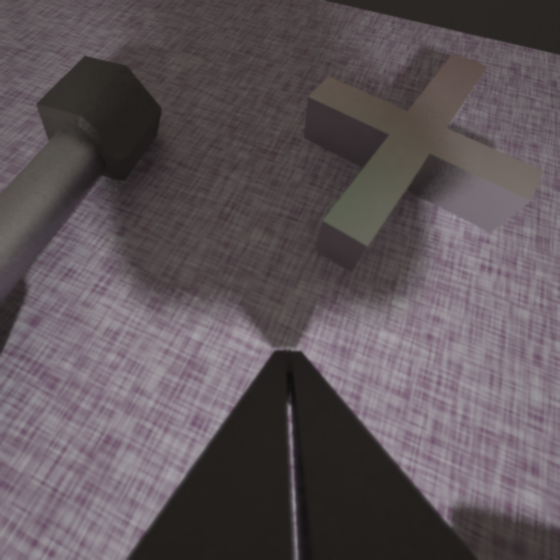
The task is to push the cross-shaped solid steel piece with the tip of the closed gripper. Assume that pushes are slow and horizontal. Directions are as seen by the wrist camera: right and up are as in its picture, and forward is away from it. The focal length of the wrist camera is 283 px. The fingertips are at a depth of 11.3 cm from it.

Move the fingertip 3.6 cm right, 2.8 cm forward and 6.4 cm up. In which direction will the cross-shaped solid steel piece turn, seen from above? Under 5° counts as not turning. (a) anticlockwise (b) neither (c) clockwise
b
